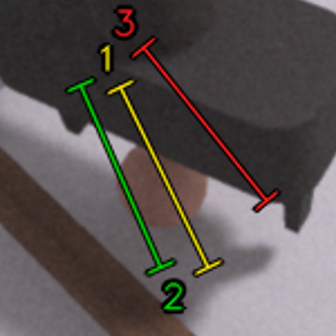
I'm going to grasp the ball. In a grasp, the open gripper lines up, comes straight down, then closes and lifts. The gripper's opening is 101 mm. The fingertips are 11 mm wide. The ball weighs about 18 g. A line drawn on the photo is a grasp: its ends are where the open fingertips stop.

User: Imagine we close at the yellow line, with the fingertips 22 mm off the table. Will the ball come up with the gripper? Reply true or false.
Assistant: true
